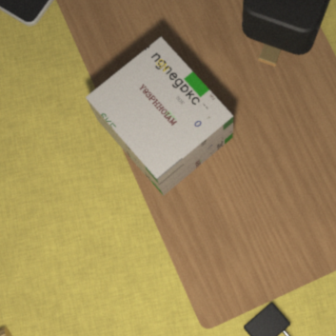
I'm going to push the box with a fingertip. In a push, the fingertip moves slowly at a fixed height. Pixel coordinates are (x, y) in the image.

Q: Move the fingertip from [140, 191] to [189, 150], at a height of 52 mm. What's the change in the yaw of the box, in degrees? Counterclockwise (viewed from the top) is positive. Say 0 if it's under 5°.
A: 34
